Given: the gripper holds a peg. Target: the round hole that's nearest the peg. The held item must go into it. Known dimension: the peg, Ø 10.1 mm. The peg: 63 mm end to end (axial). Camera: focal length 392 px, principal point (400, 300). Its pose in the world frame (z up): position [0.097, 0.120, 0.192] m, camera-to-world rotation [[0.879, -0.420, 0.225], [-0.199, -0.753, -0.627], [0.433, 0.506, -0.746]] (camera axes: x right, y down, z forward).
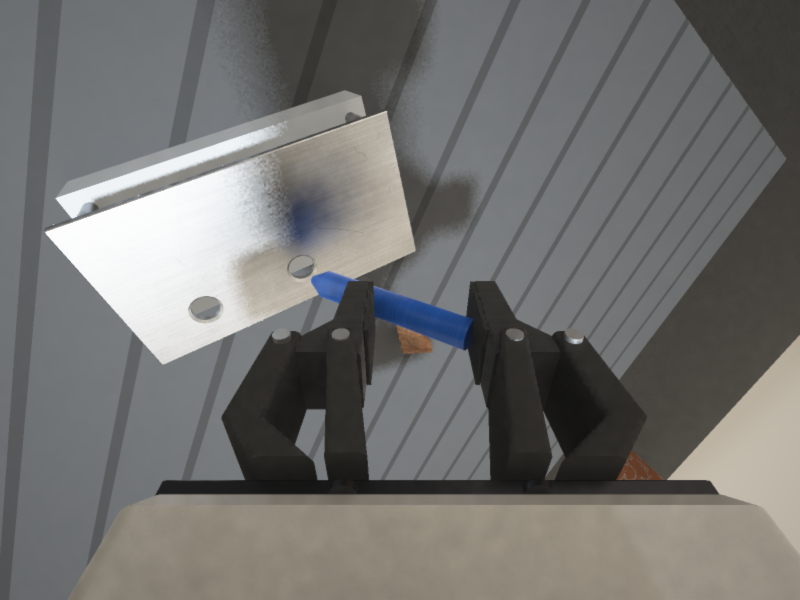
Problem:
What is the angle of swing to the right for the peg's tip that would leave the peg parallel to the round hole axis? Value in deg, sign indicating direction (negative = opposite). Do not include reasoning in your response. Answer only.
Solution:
+32
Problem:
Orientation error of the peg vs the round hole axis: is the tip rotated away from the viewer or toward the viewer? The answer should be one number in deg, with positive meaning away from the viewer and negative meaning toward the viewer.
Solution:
-12
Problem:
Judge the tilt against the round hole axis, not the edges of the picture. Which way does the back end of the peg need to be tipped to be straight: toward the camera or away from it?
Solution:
The back end needs to be tipped toward the camera.
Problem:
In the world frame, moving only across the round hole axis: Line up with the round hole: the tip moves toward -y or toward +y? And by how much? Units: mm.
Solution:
-y, 1.6 mm
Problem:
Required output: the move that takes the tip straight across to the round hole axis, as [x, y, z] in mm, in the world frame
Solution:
[-1.6, -1.6, 0.0]
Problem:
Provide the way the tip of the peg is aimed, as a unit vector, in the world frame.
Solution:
[-0.54, 0.13, -0.83]
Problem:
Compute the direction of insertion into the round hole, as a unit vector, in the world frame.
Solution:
[0.00, 0.00, -1.00]
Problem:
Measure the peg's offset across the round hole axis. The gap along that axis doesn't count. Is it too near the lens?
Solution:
Yes
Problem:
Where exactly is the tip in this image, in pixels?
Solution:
(314, 279)
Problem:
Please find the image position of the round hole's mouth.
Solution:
(302, 268)
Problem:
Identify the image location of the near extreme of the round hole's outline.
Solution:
(296, 258)
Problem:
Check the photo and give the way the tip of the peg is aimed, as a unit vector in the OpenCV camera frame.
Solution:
[-0.86, -0.29, 0.42]
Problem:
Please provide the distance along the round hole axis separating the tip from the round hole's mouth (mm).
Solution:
13.8 mm
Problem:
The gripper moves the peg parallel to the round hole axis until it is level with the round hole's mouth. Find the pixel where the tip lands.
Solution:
(304, 263)
